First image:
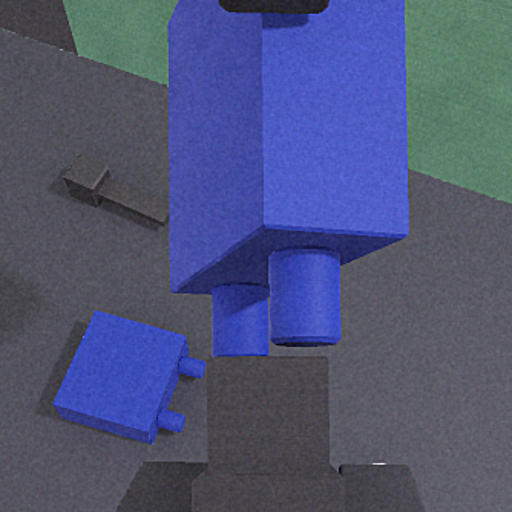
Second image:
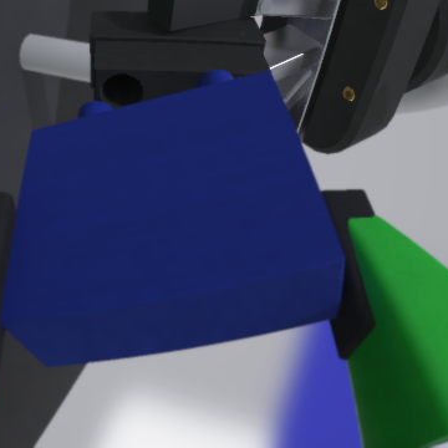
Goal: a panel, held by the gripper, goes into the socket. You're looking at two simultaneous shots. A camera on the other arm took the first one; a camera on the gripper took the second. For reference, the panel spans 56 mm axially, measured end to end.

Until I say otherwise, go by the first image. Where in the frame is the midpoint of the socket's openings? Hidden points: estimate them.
[270, 367]
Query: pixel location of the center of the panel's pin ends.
[269, 353]
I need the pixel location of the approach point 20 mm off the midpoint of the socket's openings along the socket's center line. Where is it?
[269, 214]
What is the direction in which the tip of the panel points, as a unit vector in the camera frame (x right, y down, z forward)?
[0.01, 1.00, -0.04]
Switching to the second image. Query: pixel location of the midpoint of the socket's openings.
[182, 93]
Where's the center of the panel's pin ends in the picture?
[155, 99]
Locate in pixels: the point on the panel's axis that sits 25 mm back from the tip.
[162, 177]
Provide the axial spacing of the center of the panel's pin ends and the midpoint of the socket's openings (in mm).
2 mm
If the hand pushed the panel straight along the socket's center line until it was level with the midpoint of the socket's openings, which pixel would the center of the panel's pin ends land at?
[154, 93]
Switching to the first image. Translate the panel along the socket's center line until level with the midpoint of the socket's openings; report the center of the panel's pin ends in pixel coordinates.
[269, 369]
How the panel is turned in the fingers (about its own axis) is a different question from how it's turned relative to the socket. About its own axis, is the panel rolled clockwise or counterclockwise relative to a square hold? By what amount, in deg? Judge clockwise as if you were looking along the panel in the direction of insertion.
Counterclockwise, 18 degrees
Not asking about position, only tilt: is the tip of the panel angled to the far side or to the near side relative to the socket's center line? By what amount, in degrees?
0 degrees
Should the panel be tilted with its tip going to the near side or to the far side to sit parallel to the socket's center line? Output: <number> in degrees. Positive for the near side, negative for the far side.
0
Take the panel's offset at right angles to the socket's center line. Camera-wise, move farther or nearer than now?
Nearer
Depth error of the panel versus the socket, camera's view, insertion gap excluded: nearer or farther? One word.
farther
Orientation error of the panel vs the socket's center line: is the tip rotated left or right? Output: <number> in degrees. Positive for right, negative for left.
0
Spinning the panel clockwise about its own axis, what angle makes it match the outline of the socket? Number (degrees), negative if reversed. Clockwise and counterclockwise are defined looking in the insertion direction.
19
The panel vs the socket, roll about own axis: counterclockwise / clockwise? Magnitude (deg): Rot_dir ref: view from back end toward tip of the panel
Counterclockwise, 19 degrees
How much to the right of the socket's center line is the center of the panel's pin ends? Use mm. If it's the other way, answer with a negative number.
0
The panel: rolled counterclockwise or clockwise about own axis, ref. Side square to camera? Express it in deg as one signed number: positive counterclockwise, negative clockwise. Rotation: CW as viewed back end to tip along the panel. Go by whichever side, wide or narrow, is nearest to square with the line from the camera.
18
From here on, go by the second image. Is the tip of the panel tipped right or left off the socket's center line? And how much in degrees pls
0 degrees
